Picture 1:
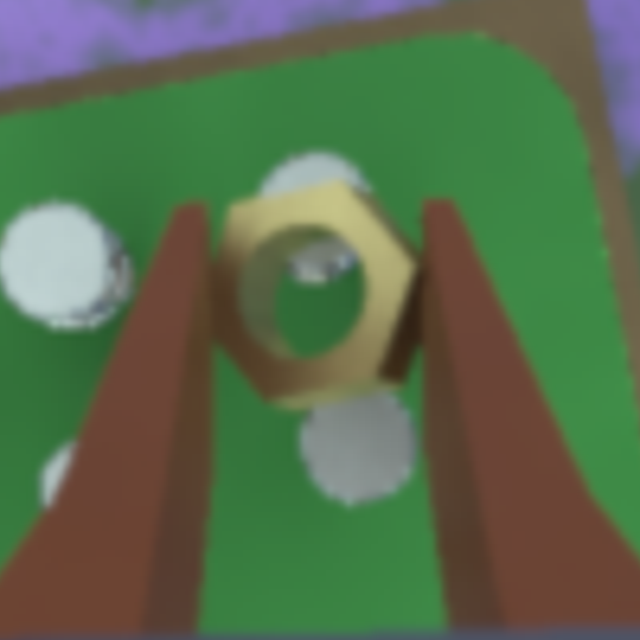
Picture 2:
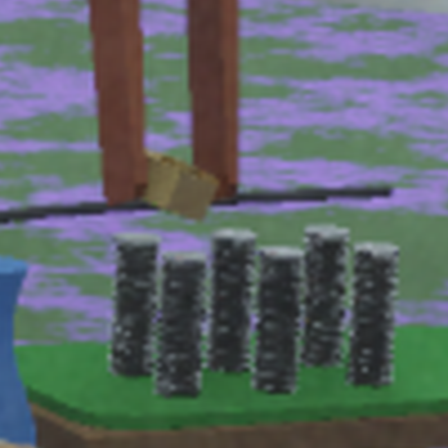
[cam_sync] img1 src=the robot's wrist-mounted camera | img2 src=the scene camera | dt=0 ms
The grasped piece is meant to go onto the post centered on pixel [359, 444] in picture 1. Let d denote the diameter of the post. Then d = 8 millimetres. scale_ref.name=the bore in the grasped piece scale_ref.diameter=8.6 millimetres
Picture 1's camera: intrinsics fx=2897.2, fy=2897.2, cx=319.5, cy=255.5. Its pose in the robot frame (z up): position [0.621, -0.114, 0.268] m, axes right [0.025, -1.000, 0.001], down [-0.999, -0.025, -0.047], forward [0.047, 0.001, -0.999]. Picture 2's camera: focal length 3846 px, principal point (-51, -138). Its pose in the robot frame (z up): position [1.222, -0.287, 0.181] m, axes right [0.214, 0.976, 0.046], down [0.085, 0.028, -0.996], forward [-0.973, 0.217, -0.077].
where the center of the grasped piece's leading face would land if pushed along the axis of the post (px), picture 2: (164, 246)
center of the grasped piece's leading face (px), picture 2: (166, 205)

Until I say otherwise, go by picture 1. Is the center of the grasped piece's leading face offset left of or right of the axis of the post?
left

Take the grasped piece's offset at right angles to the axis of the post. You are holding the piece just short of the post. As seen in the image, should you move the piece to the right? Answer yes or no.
Yes
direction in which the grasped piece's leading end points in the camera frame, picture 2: [-0.38, 0.92, 0.08]
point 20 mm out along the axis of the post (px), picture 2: (144, 116)

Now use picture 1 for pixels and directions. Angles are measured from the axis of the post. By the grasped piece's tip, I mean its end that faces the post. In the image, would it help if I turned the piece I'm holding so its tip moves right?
No
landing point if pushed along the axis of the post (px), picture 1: (336, 306)
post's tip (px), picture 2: (138, 236)
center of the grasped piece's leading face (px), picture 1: (336, 303)
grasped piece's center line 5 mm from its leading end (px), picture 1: (311, 294)

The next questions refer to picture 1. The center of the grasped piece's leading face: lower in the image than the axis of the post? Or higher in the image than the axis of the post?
higher
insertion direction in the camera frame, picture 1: [0.00, 0.05, 1.00]
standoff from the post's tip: 7 mm
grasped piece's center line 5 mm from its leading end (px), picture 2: (178, 176)
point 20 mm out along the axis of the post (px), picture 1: (364, 450)

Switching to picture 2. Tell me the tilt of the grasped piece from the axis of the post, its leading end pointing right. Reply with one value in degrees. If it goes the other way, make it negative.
-19.5

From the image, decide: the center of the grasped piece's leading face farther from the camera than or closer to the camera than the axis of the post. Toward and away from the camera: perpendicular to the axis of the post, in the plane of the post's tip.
closer

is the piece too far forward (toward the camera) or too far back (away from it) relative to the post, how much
too far forward, 8 mm
